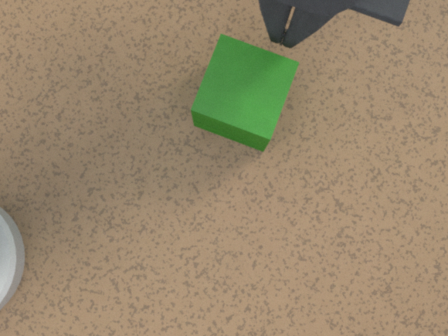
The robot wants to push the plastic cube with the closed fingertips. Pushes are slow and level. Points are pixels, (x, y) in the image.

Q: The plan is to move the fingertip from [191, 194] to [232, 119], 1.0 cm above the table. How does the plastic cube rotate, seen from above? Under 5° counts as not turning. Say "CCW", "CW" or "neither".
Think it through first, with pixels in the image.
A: In the image, it goes mostly up.
The center of mass is at [243, 96]. Projected to the push's height, it's at [242, 101].
The push's line passes through the center of mass.
Pushing up, through the center of mass, slides it with almost no turn.
Answer: neither
